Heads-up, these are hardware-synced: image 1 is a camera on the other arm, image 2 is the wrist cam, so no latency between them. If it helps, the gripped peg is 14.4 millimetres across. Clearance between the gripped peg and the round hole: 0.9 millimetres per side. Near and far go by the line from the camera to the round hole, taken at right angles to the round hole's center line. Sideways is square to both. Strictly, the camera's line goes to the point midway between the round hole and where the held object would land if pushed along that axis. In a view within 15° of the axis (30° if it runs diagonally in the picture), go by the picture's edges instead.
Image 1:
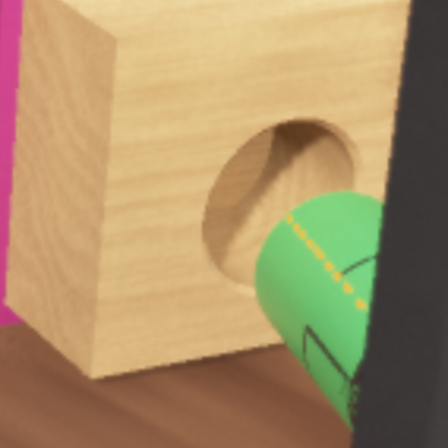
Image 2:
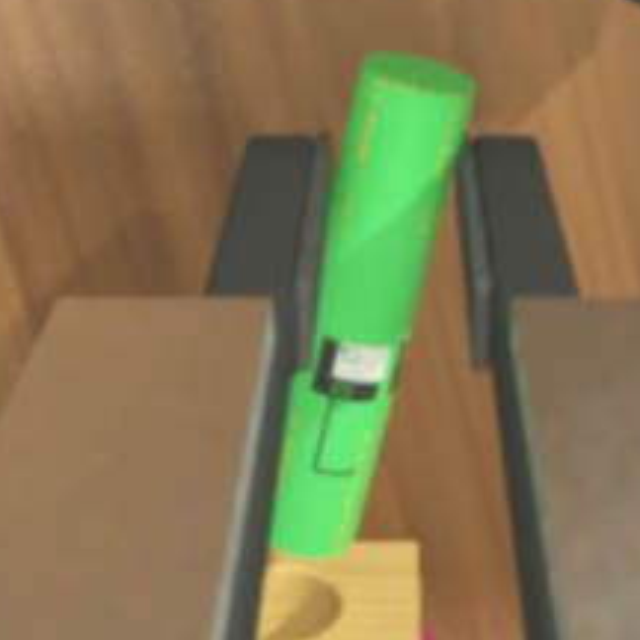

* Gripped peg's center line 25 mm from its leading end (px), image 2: (344, 364)
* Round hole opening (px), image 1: (284, 208)
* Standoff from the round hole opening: 12.8 mm
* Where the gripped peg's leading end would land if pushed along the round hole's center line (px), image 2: (303, 604)
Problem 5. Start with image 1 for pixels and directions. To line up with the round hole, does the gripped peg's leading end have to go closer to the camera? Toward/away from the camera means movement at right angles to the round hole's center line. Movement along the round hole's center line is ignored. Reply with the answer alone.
No
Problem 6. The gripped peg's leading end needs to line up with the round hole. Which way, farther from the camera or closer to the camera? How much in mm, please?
2.6 mm farther
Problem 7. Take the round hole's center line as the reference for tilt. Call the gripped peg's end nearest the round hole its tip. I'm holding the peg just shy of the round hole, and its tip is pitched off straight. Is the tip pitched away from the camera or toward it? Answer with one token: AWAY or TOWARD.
AWAY
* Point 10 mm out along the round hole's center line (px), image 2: (279, 541)
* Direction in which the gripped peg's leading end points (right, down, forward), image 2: [-0.24, 0.93, 0.28]
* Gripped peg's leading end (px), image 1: (332, 267)
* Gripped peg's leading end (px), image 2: (302, 523)
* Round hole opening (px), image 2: (281, 603)
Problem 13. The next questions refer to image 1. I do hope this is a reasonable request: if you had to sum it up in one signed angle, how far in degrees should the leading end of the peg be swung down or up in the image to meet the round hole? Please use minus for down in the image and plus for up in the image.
-7°
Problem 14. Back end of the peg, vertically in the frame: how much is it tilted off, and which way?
7°, down
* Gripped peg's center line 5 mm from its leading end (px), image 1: (351, 291)
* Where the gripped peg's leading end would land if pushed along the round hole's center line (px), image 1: (255, 212)
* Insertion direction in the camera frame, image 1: [-0.44, -0.49, 0.76]
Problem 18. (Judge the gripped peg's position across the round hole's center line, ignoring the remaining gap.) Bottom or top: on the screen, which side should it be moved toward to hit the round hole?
top
